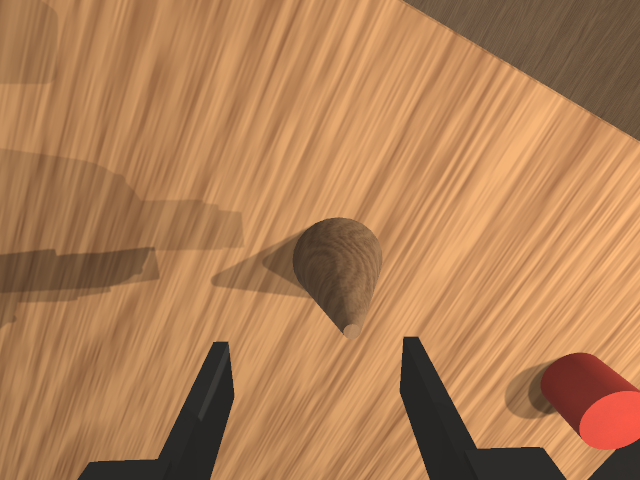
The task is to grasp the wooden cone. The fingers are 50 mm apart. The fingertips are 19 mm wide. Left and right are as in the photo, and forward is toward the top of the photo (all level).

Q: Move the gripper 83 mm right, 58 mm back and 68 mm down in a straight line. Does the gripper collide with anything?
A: No.
